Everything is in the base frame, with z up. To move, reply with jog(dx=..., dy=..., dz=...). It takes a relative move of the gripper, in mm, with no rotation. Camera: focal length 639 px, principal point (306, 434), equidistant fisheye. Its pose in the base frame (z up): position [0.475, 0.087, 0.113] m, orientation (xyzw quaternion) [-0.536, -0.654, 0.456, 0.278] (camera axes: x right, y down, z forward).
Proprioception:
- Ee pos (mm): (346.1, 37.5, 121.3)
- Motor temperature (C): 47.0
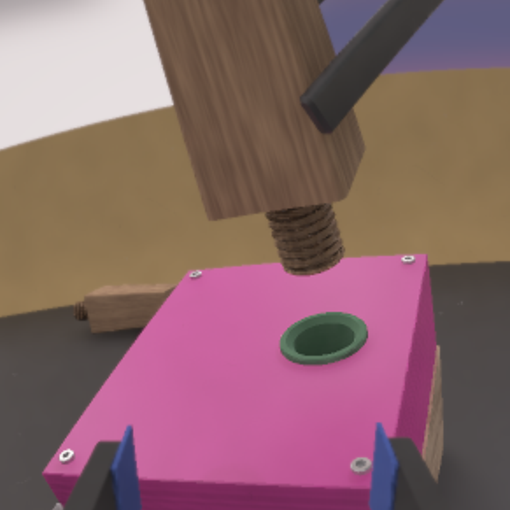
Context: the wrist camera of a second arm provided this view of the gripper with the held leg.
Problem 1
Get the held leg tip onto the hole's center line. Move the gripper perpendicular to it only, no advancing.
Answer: jog(dx=-2.3, dy=-2.5, dz=0.6)
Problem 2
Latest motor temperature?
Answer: 47.0 C
